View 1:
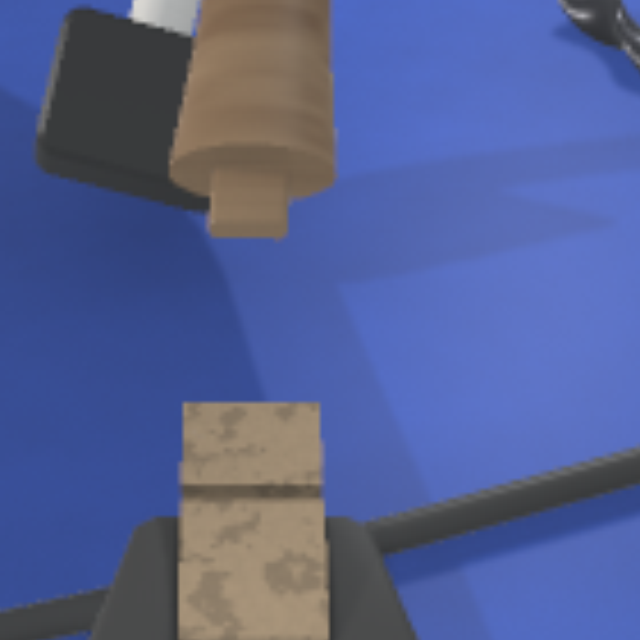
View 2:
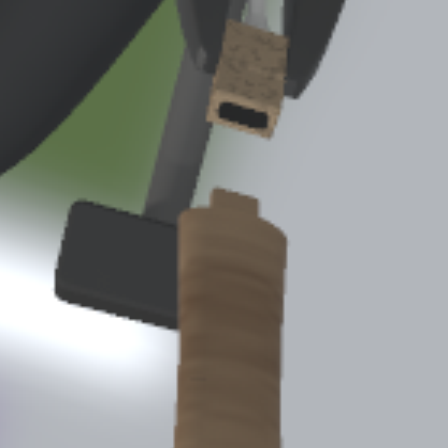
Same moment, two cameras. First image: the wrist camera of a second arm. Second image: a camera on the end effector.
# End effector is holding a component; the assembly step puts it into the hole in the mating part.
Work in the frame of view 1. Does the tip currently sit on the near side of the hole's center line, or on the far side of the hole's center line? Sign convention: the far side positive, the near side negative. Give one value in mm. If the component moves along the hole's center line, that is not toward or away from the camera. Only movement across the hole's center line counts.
1.6
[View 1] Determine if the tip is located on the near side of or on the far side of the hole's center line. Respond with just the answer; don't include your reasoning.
far side
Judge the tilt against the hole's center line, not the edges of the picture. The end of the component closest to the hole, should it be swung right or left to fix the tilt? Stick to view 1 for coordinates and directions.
It should be swung right.
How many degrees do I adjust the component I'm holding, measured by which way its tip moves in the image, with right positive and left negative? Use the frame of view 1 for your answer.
4°
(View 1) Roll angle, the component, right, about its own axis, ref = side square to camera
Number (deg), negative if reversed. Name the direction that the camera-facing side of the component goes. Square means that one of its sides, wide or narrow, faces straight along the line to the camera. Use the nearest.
-5
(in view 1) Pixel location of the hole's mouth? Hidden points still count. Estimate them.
(250, 421)
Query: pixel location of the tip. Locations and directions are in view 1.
(247, 230)
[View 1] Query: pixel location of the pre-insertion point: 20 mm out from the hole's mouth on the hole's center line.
(248, 249)
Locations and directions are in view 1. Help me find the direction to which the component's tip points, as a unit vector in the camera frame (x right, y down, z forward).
[-0.07, 0.81, -0.58]
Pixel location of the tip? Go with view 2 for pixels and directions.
(234, 198)
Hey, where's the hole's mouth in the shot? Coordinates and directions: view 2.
(243, 116)
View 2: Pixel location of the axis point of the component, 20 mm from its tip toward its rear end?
(232, 289)
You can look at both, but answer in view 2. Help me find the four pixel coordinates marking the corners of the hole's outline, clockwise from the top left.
(221, 99), (271, 114), (265, 132), (215, 117)
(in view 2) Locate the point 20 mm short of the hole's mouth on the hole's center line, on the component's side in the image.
(234, 190)
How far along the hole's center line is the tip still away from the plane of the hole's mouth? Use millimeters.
24.0 mm
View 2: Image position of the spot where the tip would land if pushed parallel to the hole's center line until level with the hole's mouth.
(245, 107)
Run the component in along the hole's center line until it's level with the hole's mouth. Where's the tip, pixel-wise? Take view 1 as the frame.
(249, 432)
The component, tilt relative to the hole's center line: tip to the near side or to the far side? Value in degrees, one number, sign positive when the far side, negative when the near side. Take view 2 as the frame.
-1
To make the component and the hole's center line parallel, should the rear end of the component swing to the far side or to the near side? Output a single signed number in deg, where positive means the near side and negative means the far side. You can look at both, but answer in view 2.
1
